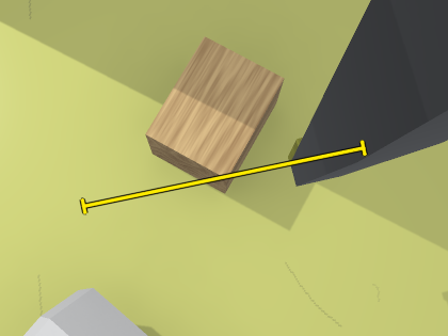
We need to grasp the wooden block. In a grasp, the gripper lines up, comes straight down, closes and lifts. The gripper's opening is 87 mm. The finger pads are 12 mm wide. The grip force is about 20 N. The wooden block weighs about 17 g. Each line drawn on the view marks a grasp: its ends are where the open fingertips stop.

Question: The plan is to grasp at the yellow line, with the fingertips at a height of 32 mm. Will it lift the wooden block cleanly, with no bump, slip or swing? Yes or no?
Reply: No
